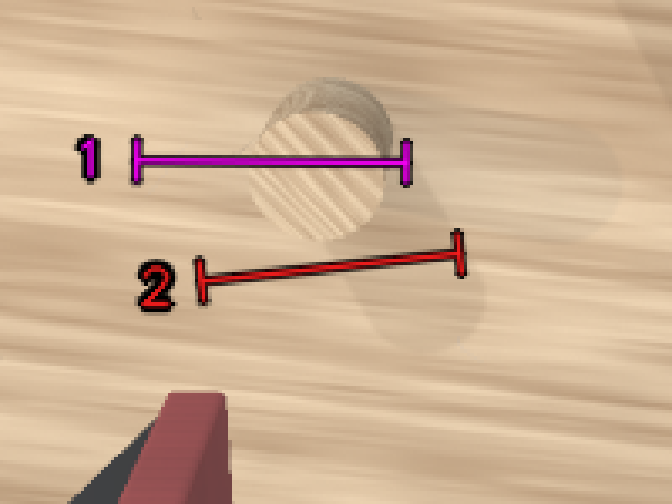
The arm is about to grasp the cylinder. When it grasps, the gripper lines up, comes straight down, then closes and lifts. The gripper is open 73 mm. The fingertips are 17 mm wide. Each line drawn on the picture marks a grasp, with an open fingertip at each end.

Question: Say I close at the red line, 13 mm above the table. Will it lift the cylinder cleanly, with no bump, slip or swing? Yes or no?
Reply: No
